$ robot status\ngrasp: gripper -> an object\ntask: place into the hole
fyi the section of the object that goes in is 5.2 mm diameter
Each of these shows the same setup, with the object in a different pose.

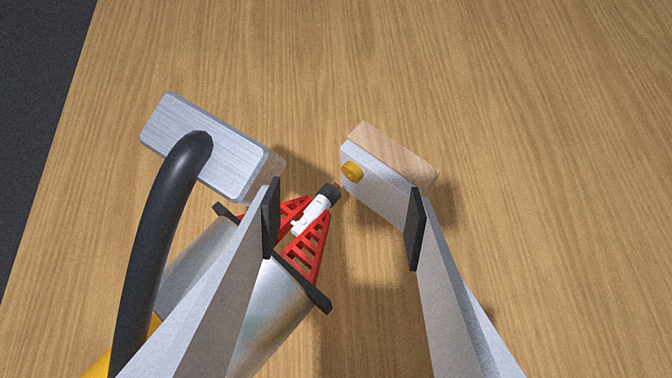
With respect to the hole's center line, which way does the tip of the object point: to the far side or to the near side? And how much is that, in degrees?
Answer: 6.5° to the far side
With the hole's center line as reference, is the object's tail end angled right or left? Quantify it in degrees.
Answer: 3.1° right
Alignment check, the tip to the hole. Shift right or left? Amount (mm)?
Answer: 1.3 mm right
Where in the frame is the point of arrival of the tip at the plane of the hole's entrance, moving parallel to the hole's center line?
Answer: (348, 173)
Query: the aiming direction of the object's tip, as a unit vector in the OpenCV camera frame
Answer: [0.59, -0.69, 0.42]
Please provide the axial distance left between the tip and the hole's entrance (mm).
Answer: 11.9

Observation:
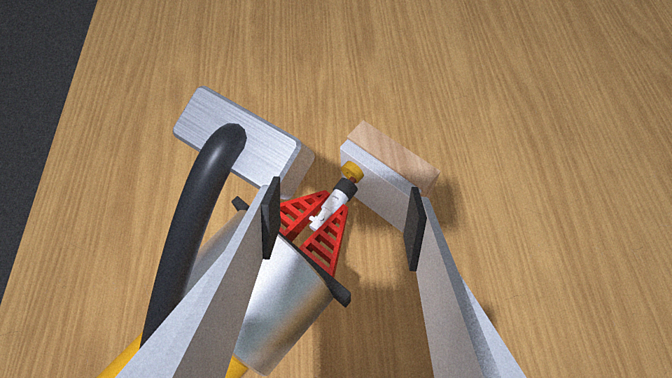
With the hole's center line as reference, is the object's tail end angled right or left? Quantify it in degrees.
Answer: 5.2° right
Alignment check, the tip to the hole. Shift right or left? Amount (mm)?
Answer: 4.0 mm left
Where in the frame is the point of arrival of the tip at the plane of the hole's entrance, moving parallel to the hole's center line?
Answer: (354, 178)
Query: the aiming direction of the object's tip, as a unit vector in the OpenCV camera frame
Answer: [0.59, -0.74, 0.32]
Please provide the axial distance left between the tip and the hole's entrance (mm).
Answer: 0.4

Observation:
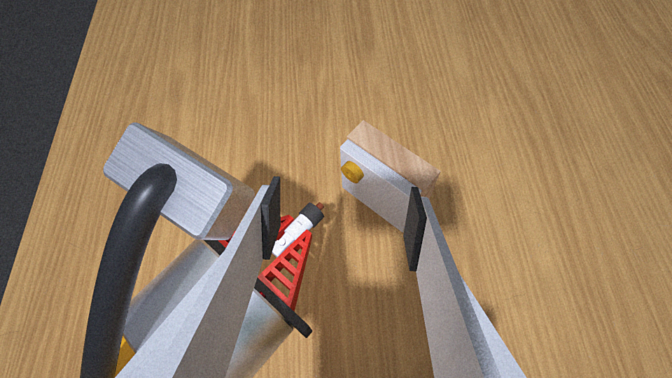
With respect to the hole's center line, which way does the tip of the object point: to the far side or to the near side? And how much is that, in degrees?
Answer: 0.1° to the far side
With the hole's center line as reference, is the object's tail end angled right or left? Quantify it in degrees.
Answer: 0.1° left
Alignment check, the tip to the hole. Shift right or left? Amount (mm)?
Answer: 0.1 mm left
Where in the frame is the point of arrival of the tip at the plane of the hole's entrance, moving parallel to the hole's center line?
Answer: (349, 175)
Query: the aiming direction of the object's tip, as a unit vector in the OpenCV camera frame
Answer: [0.66, -0.68, 0.32]
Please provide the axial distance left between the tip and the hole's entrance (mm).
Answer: 29.8

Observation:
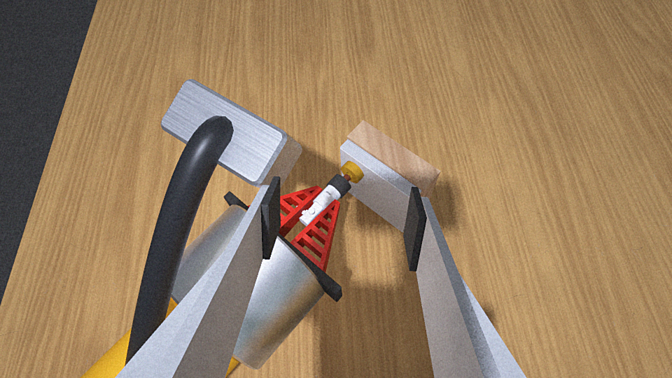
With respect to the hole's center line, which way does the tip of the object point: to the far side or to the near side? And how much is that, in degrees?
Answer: 0.0°
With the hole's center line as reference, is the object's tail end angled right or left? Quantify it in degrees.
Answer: 0.0°
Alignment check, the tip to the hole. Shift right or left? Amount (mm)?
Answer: 0.0 mm
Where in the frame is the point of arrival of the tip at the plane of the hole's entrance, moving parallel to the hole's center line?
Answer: (349, 175)
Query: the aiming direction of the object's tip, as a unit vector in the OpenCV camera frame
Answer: [0.65, -0.69, 0.32]
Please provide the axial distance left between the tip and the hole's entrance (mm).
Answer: 1.4

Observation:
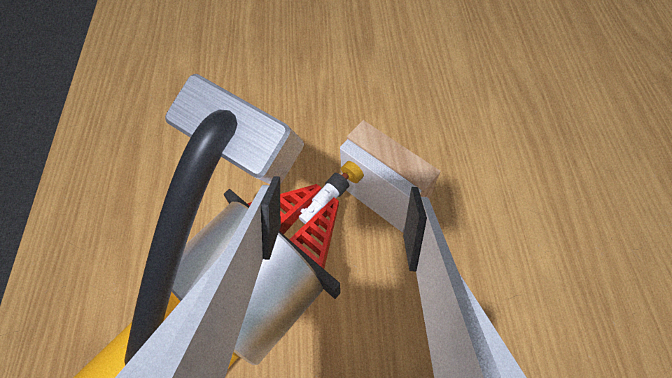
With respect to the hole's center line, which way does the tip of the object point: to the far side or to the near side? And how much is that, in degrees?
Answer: 0.8° to the far side
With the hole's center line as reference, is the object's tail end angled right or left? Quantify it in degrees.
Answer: 0.9° right
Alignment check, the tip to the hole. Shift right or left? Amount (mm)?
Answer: 1.8 mm right
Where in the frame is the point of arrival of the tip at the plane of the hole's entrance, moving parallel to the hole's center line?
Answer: (346, 174)
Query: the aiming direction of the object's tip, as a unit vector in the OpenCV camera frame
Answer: [0.64, -0.69, 0.33]
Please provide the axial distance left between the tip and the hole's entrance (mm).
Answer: 0.2
